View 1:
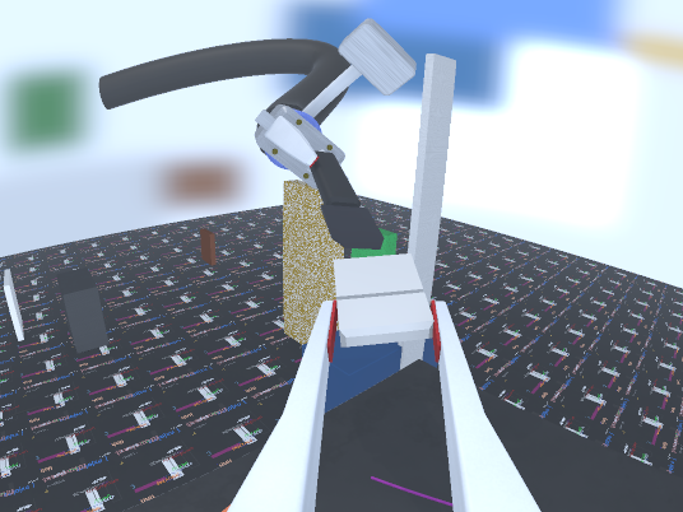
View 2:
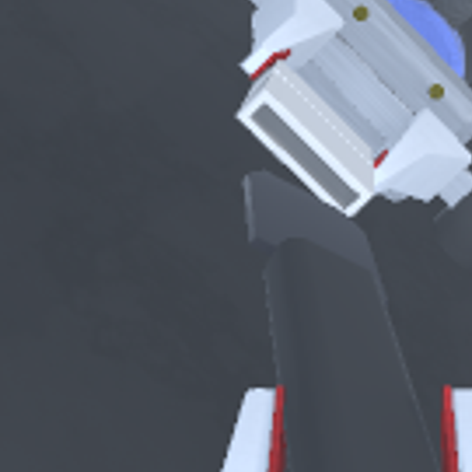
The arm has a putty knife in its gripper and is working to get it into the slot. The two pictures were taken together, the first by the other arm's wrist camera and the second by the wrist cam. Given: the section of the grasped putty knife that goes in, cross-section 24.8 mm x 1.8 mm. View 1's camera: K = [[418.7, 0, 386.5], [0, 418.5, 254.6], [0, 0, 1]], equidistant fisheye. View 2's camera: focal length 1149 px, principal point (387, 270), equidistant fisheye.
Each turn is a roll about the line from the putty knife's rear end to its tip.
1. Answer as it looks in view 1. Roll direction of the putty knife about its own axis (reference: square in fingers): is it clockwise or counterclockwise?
Counterclockwise

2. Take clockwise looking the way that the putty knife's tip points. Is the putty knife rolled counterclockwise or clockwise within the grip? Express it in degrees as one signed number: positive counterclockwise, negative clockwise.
-31

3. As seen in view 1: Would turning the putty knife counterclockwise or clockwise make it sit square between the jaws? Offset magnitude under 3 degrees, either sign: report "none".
Clockwise
